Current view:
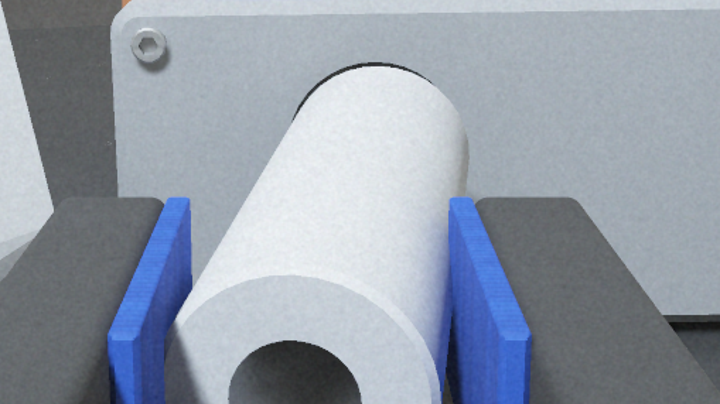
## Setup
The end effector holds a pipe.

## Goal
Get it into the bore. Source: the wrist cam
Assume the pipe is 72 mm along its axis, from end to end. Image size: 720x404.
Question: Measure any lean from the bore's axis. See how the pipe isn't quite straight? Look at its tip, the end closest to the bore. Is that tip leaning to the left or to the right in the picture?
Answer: Right

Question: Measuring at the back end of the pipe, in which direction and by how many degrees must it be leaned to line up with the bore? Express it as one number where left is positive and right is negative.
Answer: -8°

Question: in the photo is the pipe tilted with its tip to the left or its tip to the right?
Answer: right

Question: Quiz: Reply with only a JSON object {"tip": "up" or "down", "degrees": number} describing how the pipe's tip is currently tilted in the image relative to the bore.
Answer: {"tip": "up", "degrees": 3}

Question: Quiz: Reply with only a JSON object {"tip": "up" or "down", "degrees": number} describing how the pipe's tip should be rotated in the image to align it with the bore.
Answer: {"tip": "down", "degrees": 3}

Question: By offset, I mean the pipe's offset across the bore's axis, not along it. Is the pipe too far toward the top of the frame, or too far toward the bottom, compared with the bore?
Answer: Too far toward the top
